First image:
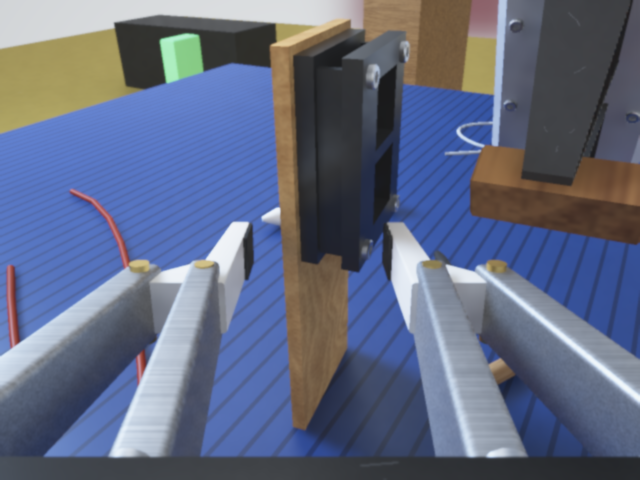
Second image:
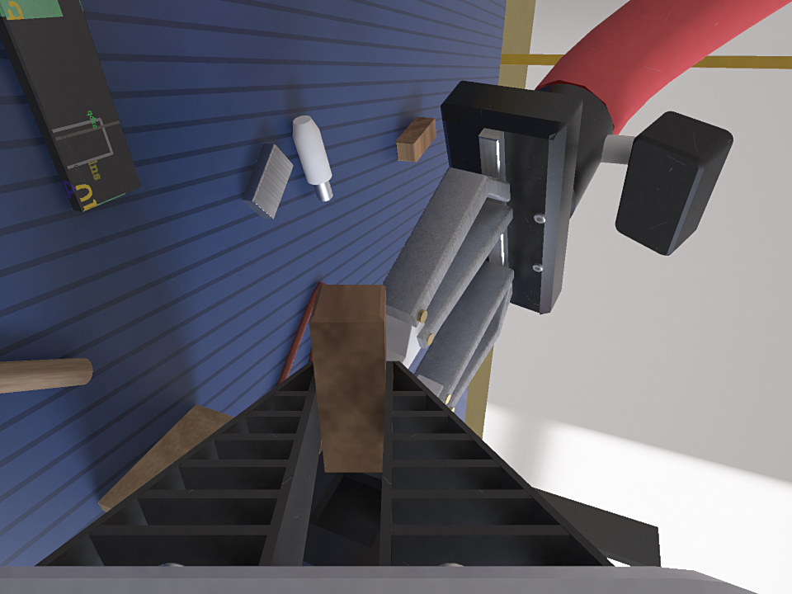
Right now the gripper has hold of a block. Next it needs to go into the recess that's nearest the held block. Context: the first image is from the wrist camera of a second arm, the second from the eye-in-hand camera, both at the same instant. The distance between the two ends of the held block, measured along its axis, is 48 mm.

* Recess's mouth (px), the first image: (383, 183)
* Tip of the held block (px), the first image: (475, 180)
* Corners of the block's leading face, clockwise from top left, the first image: (481, 148), (480, 180), (469, 210), (470, 180)
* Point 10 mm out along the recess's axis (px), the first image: (412, 187)
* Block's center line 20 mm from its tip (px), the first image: (543, 190)
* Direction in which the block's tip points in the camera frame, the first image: [-0.89, -0.20, 0.41]
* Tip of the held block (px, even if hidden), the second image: (357, 451)
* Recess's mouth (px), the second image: (355, 503)
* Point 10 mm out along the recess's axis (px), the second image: (351, 484)
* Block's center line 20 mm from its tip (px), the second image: (354, 394)
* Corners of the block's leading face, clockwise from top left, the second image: (335, 432), (383, 432), (382, 471), (329, 471)
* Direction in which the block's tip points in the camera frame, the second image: [0.00, 0.87, 0.50]
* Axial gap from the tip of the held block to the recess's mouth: 29 mm
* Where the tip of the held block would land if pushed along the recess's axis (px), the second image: (366, 512)
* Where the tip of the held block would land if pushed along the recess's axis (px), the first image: (384, 168)
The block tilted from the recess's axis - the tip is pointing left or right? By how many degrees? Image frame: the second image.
4 degrees left
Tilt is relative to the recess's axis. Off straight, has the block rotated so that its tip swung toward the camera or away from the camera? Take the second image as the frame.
Toward the camera
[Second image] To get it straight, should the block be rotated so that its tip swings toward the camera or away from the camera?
Away from the camera
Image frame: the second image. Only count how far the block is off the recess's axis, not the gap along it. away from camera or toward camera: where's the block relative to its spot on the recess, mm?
toward camera, 4 mm
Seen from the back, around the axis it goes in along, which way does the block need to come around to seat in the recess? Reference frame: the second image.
Clockwise
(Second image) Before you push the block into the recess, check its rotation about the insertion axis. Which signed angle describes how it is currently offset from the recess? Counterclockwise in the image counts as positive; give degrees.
+23°
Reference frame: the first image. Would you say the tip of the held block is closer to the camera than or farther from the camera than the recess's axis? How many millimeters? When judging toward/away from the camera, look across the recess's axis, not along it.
1 mm closer
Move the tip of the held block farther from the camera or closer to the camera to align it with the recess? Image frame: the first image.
Farther
